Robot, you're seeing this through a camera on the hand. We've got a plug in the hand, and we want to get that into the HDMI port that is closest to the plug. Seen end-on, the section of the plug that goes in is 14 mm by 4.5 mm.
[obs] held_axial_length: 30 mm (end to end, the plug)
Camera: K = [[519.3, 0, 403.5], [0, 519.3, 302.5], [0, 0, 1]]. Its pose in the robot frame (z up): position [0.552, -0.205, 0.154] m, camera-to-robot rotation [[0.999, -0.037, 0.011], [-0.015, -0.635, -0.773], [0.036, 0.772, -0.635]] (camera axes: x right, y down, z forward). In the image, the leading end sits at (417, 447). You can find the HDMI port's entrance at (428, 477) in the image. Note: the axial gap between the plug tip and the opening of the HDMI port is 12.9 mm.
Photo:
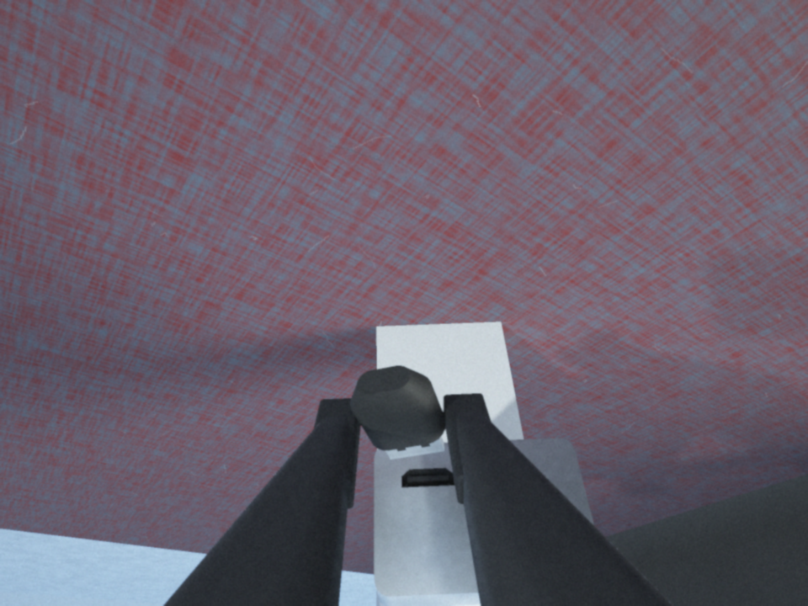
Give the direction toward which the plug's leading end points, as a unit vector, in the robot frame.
[0.25, -0.96, 0.11]
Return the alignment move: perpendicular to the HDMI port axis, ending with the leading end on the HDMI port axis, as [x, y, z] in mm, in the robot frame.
[2.8, 0.0, 2.9]
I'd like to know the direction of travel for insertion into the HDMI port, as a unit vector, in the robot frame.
[0.00, -1.00, 0.00]
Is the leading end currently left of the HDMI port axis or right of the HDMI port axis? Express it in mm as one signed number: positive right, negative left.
-3.1
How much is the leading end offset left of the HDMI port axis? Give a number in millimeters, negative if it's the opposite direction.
3.1
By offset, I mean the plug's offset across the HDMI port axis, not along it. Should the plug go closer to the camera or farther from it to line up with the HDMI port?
Closer
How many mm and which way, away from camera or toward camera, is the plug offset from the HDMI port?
2.6 mm away from the camera.
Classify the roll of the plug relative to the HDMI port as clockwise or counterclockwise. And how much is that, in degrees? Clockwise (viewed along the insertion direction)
0 deg
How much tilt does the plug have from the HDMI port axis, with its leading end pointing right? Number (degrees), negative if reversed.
15
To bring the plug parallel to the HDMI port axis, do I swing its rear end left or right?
Right
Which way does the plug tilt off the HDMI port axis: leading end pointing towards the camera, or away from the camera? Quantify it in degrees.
Towards, 5 deg
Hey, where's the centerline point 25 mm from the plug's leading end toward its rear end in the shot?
(389, 392)
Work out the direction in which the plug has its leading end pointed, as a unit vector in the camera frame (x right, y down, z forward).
[0.26, 0.68, 0.68]
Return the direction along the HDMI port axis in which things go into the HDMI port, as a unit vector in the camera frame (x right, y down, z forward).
[0.01, 0.63, 0.77]
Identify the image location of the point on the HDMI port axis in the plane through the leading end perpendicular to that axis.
(429, 458)
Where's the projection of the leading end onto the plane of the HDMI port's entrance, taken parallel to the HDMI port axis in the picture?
(417, 467)
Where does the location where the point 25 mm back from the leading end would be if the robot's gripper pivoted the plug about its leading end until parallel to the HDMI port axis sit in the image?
(417, 399)
